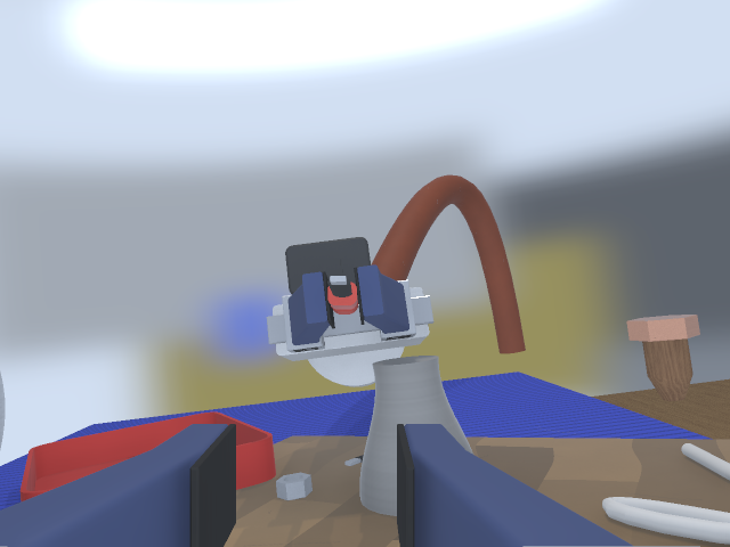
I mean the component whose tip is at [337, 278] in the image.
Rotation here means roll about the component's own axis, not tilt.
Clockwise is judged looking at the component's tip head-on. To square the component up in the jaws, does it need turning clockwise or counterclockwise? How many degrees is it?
counterclockwise, 7°
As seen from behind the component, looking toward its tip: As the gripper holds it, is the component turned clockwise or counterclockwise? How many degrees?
counterclockwise, 7°
